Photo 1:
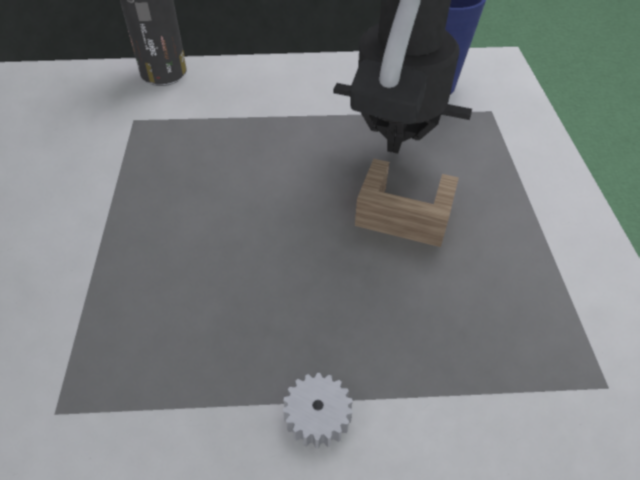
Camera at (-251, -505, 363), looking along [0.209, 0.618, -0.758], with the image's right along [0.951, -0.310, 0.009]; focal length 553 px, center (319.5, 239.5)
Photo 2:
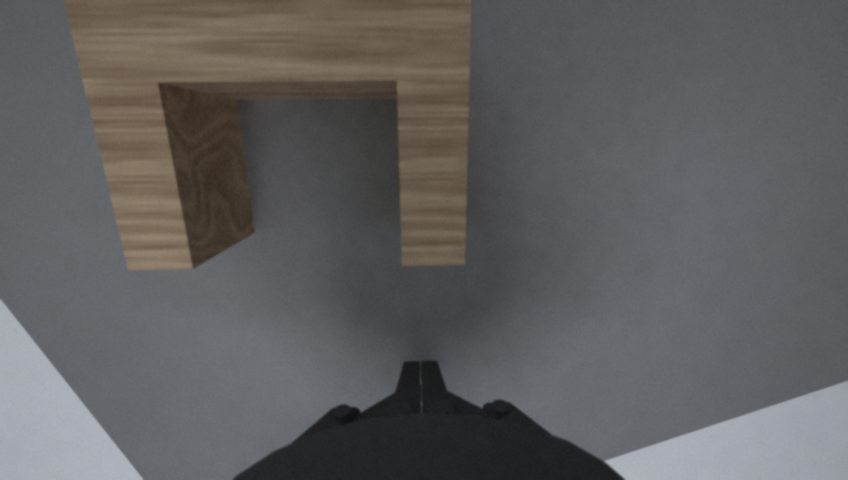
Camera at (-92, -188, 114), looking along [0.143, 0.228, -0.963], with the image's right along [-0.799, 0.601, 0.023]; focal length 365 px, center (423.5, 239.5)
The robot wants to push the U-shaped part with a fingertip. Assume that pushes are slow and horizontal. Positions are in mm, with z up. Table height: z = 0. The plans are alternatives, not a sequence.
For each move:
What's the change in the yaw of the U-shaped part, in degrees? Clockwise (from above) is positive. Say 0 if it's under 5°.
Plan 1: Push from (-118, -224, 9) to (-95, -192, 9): 21
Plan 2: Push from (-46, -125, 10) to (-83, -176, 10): -20
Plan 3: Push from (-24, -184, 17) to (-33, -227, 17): 34
